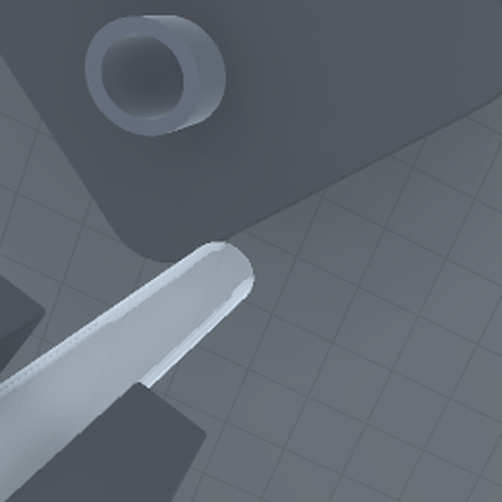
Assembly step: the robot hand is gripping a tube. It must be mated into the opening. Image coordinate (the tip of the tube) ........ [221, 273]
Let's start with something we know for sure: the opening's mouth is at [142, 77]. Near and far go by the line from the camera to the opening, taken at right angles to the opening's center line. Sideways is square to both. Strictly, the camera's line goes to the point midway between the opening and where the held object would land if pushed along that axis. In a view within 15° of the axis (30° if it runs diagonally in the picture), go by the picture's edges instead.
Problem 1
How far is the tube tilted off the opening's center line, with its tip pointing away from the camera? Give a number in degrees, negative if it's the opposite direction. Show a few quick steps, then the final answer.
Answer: Tip at [221, 273]
50 mm back along its center line: [88, 381]
If it were straight, that would be at [88, 381]
The difference has a component of 0.0 px further from the camera
At about 8.41 px/mm, that's 0.0 / 8.41 = 0.0 mm
Its back end leans asin(0.0 / 50) = 0° that way
=> 0
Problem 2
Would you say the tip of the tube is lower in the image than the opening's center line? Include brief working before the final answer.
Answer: Tip at [221, 273], opening at [142, 77]
Gap along the axis ≈ 2.6 mm
Pushed straight in, it lands at [226, 270]
Its miss has a component of 210.3 px toward the bottom of the picture
Scale that way ≈ 7.03 px/mm
Offset = 210.3 / 7.03 = 29.9 mm
=> yes
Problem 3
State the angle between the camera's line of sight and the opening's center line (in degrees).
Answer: 21
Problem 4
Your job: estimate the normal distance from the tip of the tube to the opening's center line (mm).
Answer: 30.1
